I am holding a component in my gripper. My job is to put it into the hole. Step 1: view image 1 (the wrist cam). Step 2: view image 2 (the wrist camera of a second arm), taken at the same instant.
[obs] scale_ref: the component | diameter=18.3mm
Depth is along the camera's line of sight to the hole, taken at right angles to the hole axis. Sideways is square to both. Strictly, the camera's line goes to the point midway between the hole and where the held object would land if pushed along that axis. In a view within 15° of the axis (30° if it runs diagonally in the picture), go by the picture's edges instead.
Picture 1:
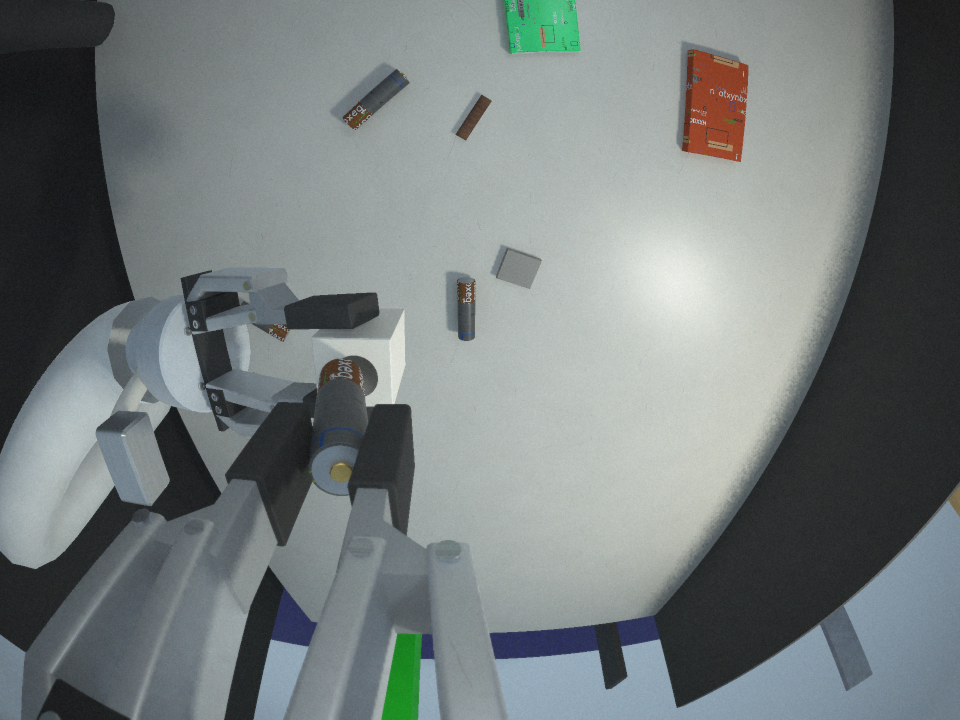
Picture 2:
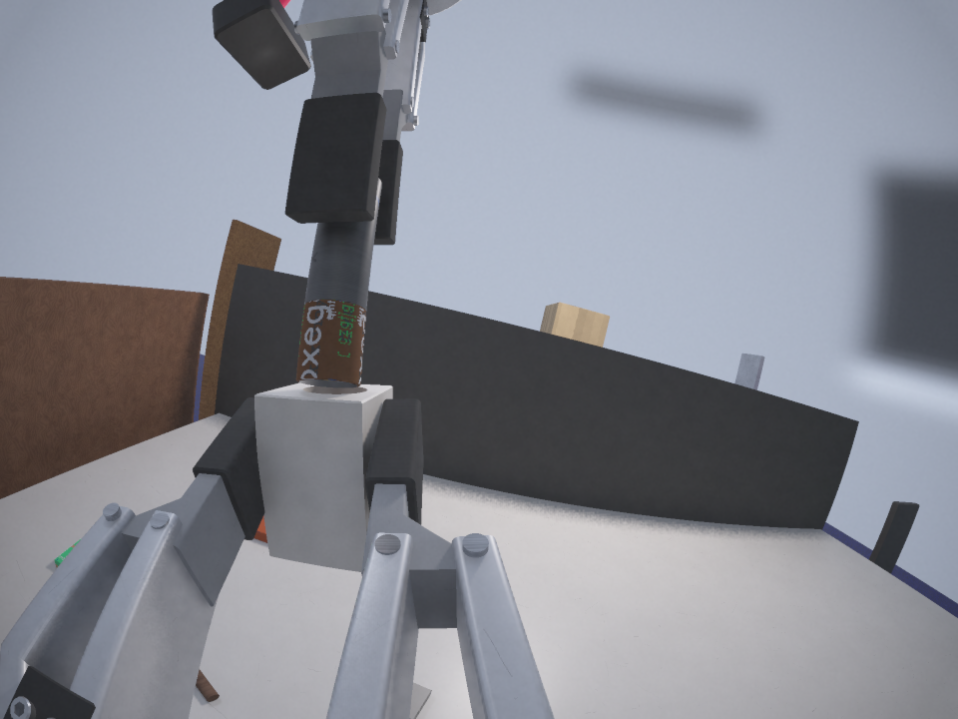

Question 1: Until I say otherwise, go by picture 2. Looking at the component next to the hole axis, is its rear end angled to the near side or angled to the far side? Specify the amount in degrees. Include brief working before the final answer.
If it were straight, the component would be seen about 83° from end-on
It's seen about 96° from end-on
Its rear end leans 96 - 83 = 13° to the far side, so its leading end points to the near side
Final answer: 13 degrees to the far side
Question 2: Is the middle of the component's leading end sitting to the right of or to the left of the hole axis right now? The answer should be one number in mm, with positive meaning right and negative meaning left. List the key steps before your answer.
Leading end at x=328, y=384, hole at x=335, y=389
Gap along the axis ≈ 2.1 mm
Pushed straight in, it lands at x=328, y=391
Its miss has a component of 7.0 px left
Scale that way ≈ 3.46 px/mm
Offset = 7.0 / 3.46 = 2.0 mm
Final answer: -2.0
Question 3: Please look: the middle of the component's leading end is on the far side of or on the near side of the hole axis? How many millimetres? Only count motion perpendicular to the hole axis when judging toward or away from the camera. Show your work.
Picture 2: leading end at x=328, y=384, hole at x=335, y=389
Picture 1: leading end at x=341, y=378, hole at x=355, y=377
Let g be the gap along the axis, d the offset away from picture 2's camera, and s the offset to the right in picture 2
s ≈ -2.0 mm
In picture 2 it looks 1.4 mm out along the axis: 0.99 g + 0.13 d = 1.4
In picture 1 it looks 3.5 mm out along the axis: 0.46 g - 0.69 d + 0.56 s = 3.5
Solving: g = 2.1 mm, d = -5.3 mm
Final answer: 5.3 mm to the near side
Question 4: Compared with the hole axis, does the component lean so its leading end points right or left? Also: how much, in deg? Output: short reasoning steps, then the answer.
Leading end at x=328, y=384
30 mm back along its center line: x=338, y=281
If it were straight, that would be at x=331, y=275
The difference has a component of 7.4 px right
At about 3.46 px/mm, that's 7.4 / 3.46 = 2.1 mm
Its rear end leans asin(2.1 / 30) = 4° that way, so its leading end points left
Final answer: 4 degrees left
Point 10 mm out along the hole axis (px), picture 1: x=350, y=387
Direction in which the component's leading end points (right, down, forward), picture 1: [-0.30, -0.34, 0.89]
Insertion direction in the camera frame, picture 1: [-0.06, -0.37, 0.93]
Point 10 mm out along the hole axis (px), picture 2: x=335, y=354
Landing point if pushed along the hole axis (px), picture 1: x=342, y=376
